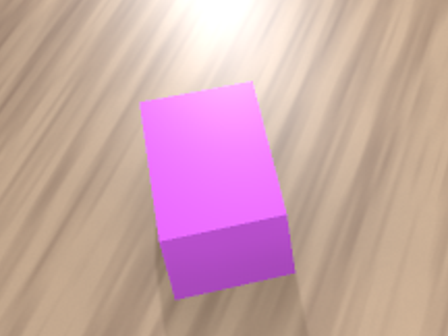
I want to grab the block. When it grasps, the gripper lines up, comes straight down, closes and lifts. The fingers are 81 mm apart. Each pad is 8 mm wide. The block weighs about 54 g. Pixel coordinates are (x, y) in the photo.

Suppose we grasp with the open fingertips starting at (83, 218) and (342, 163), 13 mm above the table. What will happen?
It's held firmly, and lifts cleanly.
